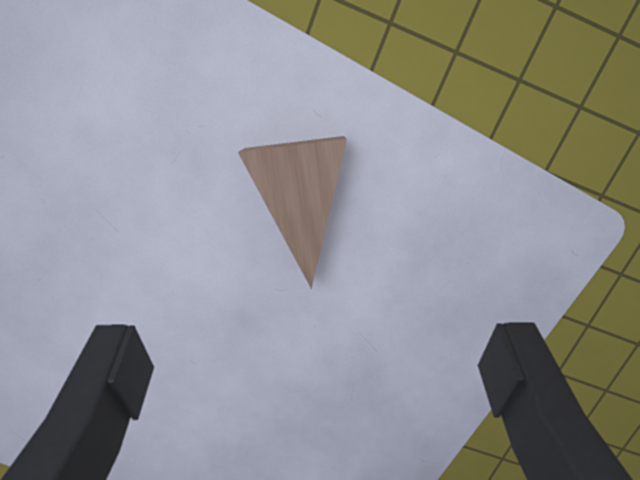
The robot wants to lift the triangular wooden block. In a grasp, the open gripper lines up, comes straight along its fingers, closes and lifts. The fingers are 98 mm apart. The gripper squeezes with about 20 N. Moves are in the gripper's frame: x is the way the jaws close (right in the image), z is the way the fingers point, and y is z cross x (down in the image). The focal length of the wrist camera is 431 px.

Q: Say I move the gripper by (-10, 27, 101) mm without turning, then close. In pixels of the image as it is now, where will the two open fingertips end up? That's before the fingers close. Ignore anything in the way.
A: (197, 203) and (392, 203)

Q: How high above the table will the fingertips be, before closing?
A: 22 mm

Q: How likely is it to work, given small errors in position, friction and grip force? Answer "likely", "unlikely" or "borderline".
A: unlikely
